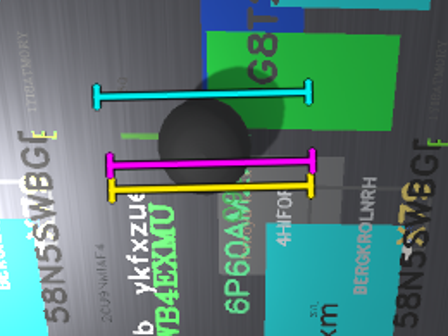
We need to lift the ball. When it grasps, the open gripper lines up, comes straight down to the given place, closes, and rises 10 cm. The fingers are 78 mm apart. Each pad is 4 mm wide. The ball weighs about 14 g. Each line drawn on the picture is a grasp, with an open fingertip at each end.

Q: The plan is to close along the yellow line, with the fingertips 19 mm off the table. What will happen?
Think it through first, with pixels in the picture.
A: Open fingertips: [111, 190] and [310, 185]
Way in: clear.
The fingers overlap it by 10 mm from their tips.
They meet a corner or a slope.
That's too steep for friction to hold.
Answer: It slips out as the fingers close.
